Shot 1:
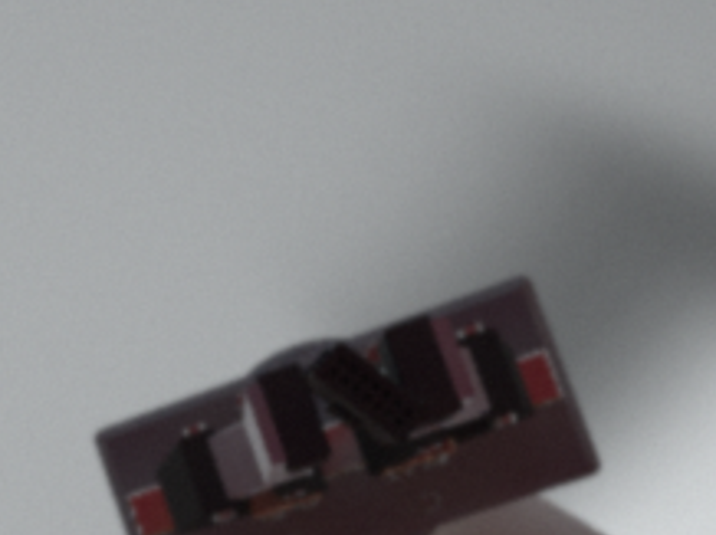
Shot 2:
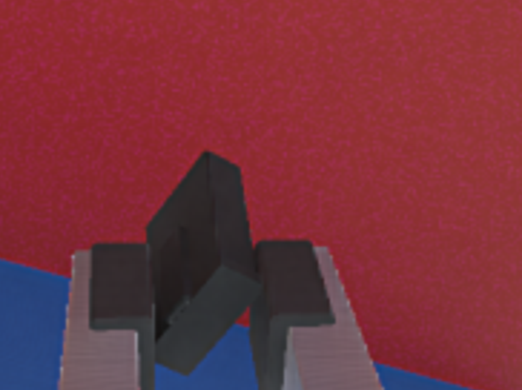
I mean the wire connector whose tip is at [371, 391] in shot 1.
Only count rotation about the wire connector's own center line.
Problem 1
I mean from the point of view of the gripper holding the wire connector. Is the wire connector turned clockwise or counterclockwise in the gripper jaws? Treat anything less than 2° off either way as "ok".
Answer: Clockwise
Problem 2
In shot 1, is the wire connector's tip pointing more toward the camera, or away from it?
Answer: Toward
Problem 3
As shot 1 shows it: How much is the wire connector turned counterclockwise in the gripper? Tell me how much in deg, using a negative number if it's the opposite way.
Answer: +31
